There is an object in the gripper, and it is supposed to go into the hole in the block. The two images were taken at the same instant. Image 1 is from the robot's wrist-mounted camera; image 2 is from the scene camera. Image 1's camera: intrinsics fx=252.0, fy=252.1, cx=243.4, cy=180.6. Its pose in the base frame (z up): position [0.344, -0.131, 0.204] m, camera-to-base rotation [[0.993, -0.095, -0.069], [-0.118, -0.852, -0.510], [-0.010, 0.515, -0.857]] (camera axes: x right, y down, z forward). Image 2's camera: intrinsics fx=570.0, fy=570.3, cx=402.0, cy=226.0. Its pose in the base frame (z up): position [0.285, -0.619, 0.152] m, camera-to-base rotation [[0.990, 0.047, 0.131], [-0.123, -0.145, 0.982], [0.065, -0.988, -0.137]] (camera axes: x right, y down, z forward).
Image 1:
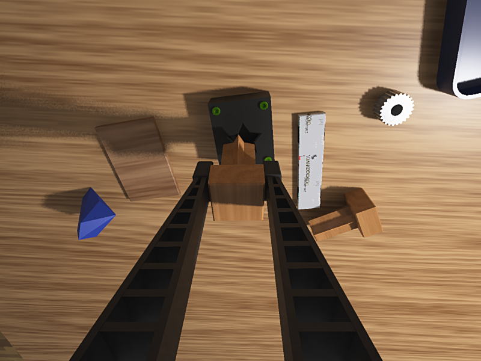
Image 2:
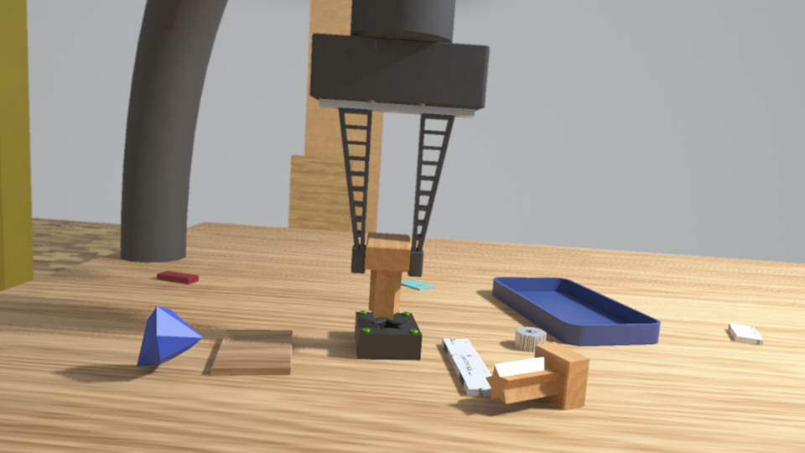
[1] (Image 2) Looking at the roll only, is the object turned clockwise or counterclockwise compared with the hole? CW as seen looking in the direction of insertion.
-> Clockwise
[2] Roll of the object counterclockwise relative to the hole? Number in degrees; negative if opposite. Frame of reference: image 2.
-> -6
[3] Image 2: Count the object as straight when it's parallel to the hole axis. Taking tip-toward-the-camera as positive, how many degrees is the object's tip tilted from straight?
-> -10 degrees
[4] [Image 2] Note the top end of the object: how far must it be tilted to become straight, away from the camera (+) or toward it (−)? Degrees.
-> 10°
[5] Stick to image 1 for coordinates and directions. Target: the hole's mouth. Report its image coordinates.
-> [244, 140]
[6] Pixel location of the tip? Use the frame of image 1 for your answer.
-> [239, 148]
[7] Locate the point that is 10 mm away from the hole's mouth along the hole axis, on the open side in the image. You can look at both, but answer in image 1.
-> [244, 145]
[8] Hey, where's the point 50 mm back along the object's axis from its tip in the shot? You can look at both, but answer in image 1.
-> [237, 193]
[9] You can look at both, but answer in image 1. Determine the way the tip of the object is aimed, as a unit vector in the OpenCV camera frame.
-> [0.00, -0.65, 0.76]
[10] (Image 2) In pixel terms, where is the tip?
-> [383, 313]
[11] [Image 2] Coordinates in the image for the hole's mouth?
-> [388, 324]
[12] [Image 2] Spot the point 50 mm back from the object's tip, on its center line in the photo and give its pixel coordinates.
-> [387, 251]
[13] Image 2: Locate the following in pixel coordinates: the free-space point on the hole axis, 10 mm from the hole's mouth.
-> [389, 311]
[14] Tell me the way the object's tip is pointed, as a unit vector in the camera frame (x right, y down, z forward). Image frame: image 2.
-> [-0.07, 0.95, 0.30]
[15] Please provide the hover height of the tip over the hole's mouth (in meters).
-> 0.0088 m
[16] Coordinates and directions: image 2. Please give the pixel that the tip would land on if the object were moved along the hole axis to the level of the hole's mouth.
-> [382, 325]
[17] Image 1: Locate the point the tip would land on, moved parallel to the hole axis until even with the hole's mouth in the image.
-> [239, 143]
